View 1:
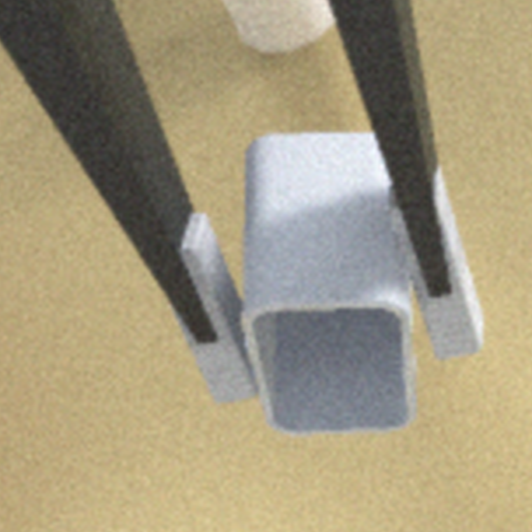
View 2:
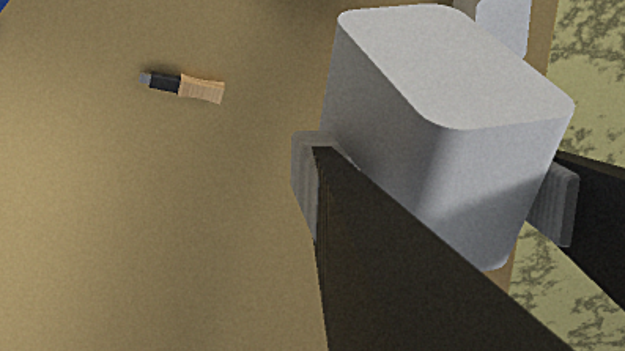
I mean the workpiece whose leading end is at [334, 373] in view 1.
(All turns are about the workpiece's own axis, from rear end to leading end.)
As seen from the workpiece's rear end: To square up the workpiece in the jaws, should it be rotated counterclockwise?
No
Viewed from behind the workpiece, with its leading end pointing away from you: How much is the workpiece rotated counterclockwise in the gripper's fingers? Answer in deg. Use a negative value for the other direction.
14
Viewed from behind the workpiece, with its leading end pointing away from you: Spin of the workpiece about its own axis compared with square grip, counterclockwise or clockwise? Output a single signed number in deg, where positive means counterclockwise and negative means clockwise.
14
